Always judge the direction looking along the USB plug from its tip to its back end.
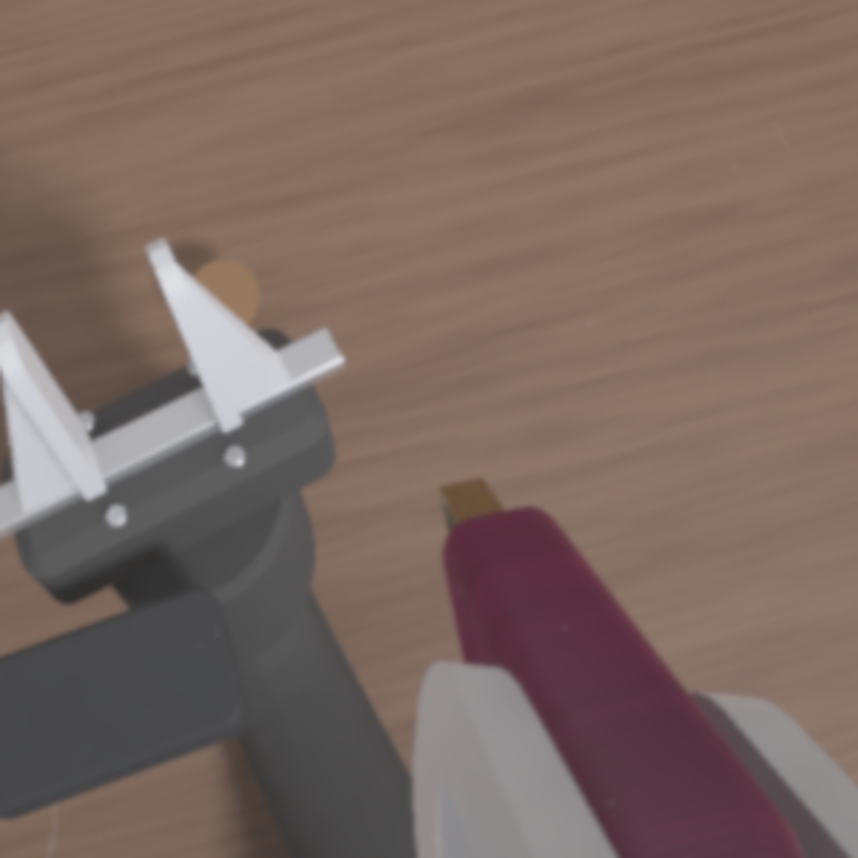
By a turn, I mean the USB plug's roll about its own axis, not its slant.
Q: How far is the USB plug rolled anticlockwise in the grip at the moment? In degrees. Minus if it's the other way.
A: -18
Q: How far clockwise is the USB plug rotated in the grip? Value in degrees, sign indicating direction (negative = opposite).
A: +18
